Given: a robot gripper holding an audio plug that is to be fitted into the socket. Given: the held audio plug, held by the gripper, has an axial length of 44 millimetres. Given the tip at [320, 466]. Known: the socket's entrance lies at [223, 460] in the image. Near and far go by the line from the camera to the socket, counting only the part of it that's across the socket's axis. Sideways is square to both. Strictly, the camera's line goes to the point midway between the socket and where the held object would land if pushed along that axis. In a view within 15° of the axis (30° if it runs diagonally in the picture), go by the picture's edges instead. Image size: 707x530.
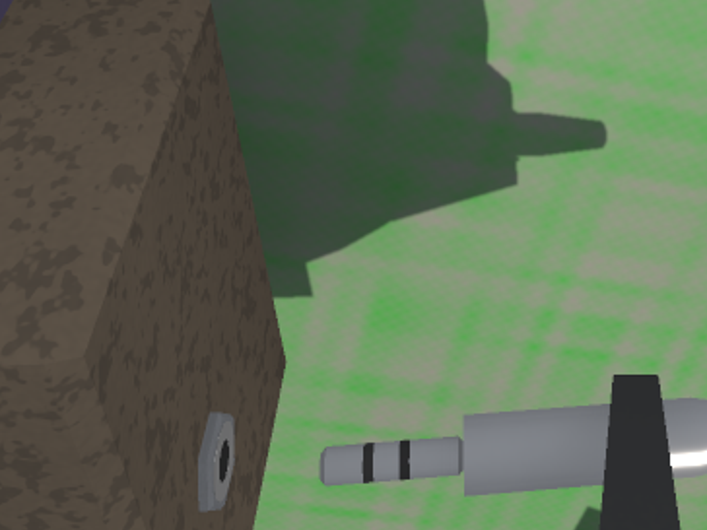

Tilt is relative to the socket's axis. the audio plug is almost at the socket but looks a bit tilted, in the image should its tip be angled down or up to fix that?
its tip should be angled up.

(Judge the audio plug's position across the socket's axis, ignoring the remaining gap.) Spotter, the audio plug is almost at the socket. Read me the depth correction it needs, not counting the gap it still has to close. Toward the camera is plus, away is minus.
+1.3 mm

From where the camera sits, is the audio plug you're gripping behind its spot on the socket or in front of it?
Behind
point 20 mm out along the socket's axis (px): [430, 453]
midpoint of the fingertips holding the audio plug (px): [634, 416]
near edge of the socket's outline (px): [218, 460]
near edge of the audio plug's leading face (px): [319, 466]
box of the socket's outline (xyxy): [218, 439, 229, 482]
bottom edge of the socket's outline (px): [221, 482]
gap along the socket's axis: 9.2 mm

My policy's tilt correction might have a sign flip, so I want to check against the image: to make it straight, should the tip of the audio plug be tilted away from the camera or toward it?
The tip should be tilted away from the camera.
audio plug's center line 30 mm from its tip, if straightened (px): [624, 455]
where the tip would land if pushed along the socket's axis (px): [226, 470]

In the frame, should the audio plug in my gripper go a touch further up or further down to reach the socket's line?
up

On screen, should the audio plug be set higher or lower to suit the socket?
higher
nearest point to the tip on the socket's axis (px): [319, 457]
